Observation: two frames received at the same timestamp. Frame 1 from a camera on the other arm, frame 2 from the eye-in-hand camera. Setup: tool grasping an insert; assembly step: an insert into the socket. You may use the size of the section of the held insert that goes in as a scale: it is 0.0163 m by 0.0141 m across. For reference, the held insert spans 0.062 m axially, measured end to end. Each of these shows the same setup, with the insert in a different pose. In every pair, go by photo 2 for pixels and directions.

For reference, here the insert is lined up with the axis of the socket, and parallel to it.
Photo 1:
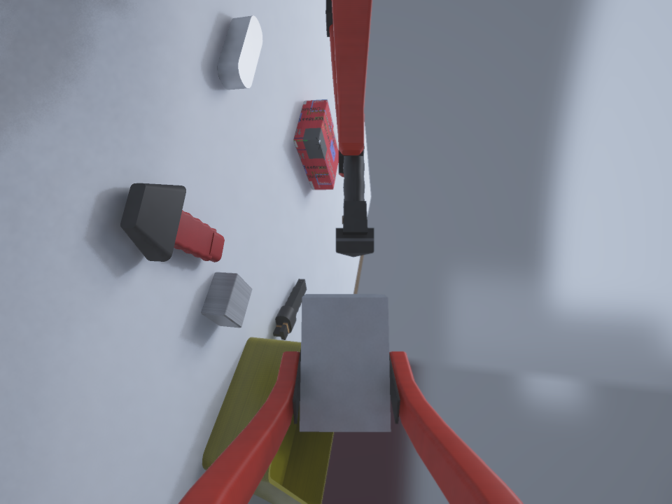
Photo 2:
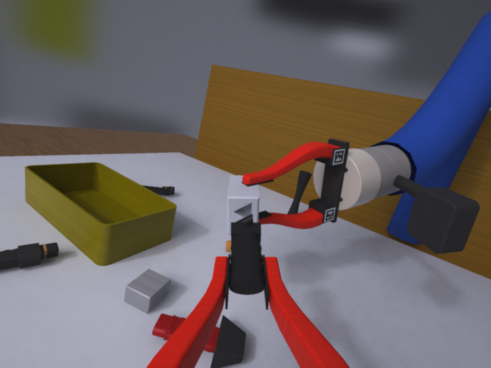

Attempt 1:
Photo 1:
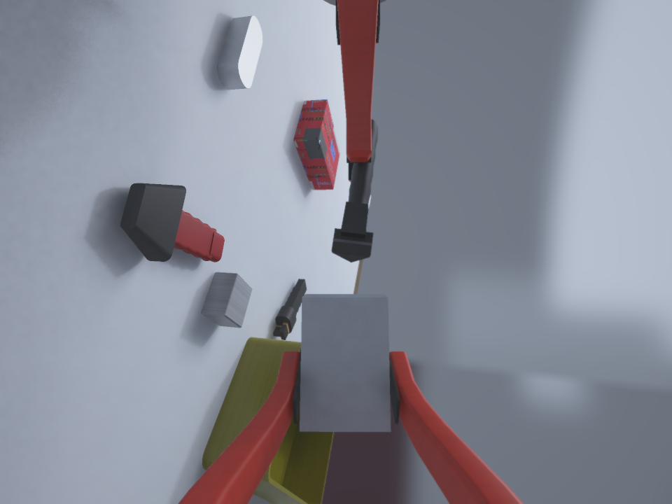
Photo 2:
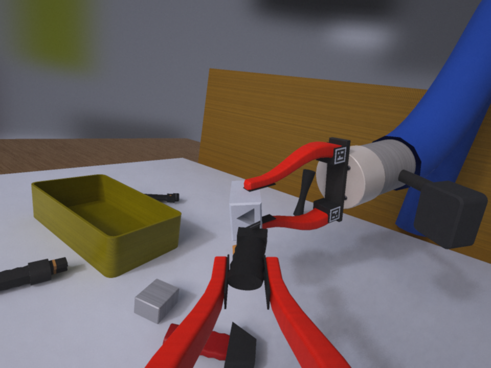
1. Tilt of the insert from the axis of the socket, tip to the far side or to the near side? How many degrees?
Far side, 8 degrees
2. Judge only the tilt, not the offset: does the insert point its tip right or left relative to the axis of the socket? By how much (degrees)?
Right, 6 degrees
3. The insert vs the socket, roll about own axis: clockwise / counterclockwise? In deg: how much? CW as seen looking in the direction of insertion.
Clockwise, 4 degrees
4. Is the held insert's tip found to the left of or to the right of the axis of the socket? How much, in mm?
Right, 3.3 mm
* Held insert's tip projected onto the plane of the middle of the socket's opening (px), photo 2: (252, 219)

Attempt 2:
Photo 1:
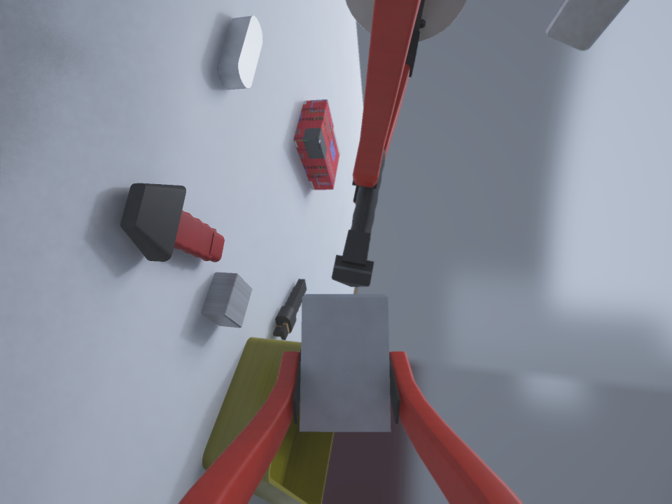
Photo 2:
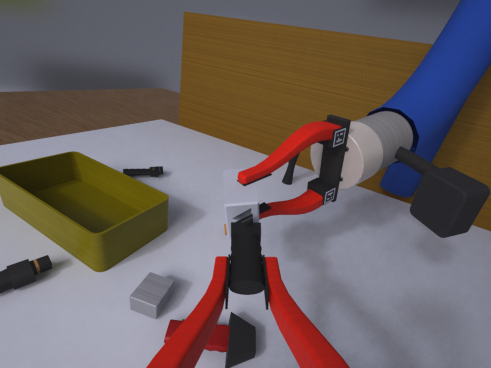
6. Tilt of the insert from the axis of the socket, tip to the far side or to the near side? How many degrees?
Far side, 11 degrees
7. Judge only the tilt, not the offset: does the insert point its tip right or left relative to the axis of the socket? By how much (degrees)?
Right, 3 degrees
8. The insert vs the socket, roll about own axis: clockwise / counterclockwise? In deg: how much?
Clockwise, 4 degrees
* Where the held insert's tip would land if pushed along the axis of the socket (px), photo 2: (245, 219)
